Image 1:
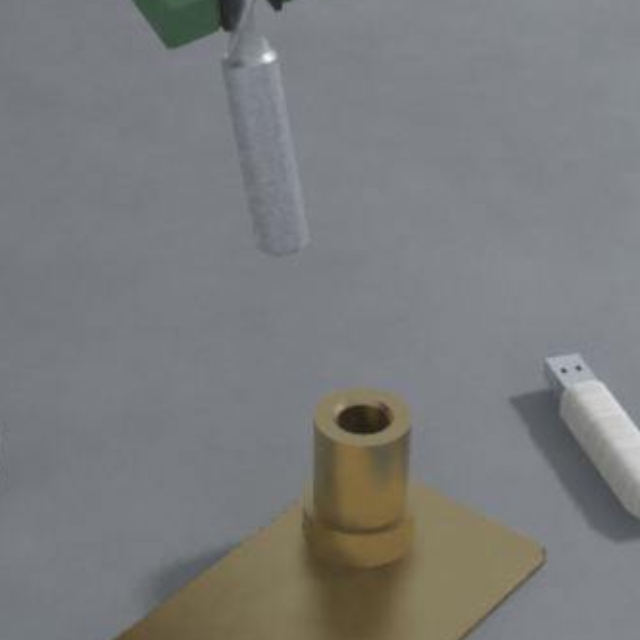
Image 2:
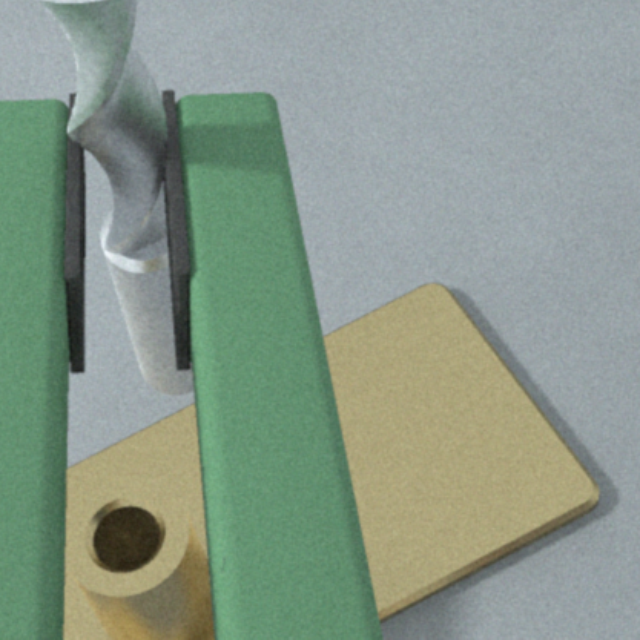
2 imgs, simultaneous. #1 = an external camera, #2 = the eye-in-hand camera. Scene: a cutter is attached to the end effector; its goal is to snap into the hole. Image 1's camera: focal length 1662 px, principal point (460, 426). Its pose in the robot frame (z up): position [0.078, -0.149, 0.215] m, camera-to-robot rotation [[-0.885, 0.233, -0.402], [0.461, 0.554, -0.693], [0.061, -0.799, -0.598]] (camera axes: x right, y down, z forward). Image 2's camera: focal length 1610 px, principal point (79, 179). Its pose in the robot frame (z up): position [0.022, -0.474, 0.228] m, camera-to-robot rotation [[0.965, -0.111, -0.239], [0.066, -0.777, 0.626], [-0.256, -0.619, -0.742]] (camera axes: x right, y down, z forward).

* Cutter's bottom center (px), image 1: (283, 246)
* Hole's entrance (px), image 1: (362, 416)
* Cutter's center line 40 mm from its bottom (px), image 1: (240, 13)
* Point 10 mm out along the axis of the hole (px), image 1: (364, 372)
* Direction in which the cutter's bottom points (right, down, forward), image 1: [0.11, 0.85, 0.52]
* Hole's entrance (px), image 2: (125, 534)
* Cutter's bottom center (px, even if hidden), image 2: (177, 362)
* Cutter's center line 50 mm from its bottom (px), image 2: (121, 144)
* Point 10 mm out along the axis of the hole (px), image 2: (107, 500)
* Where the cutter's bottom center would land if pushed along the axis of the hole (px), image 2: (240, 521)
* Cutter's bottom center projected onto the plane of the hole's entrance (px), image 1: (284, 439)
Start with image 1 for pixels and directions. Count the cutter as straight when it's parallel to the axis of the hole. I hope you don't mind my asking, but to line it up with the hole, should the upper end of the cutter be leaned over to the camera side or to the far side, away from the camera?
Camera side
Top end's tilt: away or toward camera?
away
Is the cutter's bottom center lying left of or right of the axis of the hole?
Left
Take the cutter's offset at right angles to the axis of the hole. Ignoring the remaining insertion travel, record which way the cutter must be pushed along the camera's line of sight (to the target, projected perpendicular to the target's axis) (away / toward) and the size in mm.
Away, 7 mm
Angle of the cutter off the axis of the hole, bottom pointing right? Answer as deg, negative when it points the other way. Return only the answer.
10
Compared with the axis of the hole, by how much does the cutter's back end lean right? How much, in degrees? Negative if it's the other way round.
-10
